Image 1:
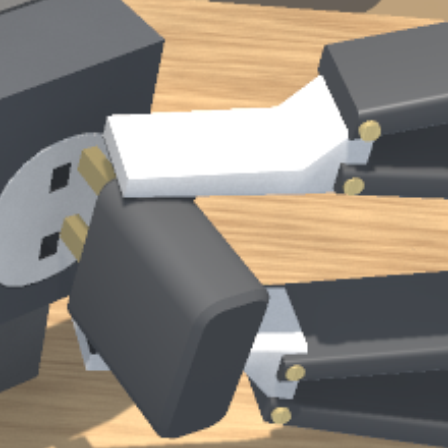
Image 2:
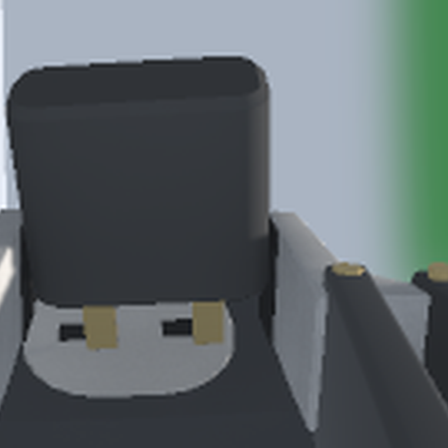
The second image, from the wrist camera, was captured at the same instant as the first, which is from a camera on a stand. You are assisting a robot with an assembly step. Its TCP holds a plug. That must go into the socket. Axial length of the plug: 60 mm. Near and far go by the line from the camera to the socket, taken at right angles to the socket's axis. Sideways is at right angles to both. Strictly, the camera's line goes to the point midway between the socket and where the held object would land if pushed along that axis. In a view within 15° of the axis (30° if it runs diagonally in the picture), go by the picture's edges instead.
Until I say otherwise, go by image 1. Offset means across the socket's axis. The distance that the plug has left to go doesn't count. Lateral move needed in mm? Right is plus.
-7 mm
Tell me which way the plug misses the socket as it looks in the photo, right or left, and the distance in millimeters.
Right, 7 millimeters
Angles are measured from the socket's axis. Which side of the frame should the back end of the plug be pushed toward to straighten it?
Right
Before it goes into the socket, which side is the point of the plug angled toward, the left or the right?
It's angled toward the right.
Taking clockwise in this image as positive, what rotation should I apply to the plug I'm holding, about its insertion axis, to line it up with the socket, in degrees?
-3°
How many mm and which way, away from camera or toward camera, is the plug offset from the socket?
2 mm toward the camera.
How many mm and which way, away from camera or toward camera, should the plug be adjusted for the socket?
2 mm away from the camera.
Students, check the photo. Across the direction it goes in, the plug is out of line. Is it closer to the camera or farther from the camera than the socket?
Closer
